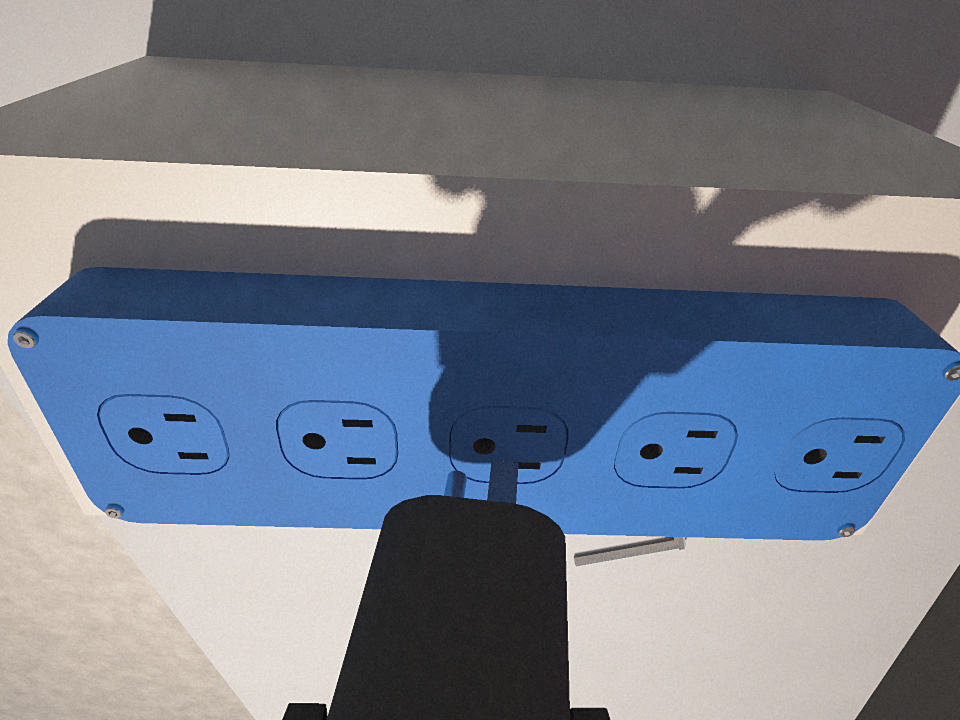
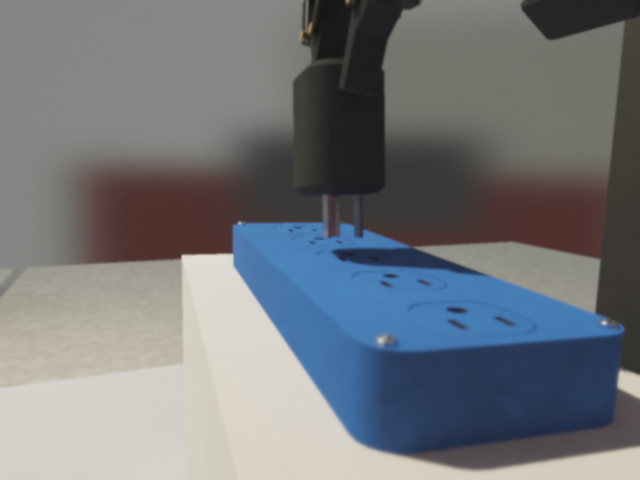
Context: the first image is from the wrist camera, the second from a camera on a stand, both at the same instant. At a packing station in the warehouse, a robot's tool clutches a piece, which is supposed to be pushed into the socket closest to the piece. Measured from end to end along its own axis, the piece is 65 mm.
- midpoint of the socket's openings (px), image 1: (508, 447)
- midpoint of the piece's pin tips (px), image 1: (481, 478)
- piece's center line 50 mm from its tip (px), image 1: (453, 700)
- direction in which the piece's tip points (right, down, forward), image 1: [0.10, -0.59, 0.80]
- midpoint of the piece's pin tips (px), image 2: (338, 237)
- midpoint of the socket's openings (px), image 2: (353, 256)
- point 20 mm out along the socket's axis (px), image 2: (355, 205)
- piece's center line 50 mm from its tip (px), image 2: (337, 109)
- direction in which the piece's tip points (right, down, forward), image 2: [0.01, 1.00, 0.05]
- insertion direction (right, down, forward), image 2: [-0.03, 0.99, 0.15]
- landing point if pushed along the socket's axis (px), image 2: (338, 254)
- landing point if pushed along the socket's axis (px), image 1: (481, 458)
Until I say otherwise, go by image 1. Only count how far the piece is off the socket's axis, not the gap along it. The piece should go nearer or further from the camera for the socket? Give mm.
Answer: Nearer, 3.6 mm.
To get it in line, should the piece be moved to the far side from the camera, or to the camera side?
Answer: To the camera side, 3.6 mm.
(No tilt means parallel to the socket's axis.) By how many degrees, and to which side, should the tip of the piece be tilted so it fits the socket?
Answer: 6° to the left
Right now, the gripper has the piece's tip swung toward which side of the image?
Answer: Right
